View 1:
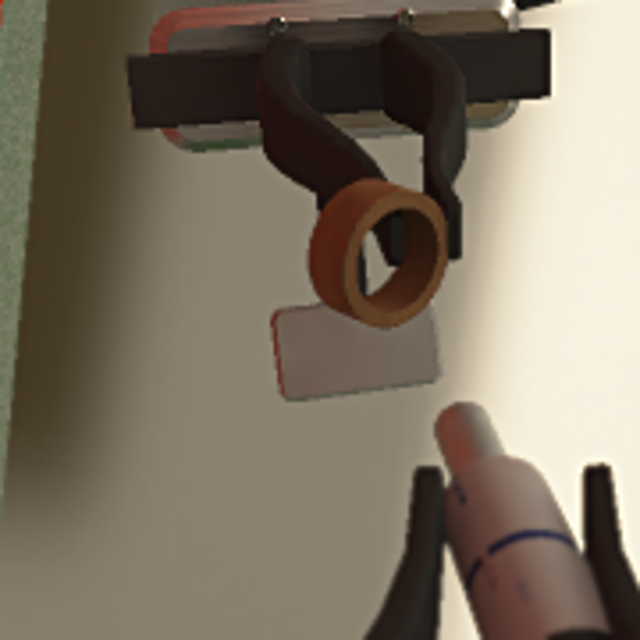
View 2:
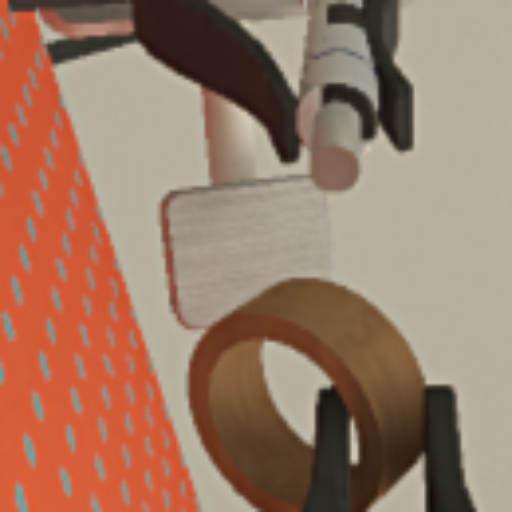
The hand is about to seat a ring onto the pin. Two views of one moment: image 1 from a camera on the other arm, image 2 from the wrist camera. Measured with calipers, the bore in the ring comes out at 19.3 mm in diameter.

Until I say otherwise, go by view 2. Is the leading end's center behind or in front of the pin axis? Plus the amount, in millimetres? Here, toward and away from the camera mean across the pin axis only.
in front, 1.0 mm
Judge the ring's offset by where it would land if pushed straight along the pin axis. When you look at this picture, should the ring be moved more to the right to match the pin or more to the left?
left
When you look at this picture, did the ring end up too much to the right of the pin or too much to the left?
right
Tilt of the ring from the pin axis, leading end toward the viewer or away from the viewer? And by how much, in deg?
toward, 2.0 deg
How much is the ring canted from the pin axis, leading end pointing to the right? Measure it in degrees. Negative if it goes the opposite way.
32.3
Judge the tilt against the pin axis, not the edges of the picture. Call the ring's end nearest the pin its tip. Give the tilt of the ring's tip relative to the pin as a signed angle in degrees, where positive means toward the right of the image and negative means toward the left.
+32.3°
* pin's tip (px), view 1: (462, 427)
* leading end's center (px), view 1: (398, 260)
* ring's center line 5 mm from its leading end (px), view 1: (380, 253)
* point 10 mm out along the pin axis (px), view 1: (448, 393)
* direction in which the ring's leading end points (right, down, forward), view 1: [0.70, 0.25, -0.66]
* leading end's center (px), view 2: (332, 383)
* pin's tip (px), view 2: (334, 169)
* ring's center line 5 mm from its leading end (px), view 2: (307, 403)
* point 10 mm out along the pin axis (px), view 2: (332, 196)
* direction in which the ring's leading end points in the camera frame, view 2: [0.55, -0.33, 0.77]
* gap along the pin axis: 63.5 mm
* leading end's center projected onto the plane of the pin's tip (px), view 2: (342, 163)
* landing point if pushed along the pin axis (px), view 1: (471, 432)
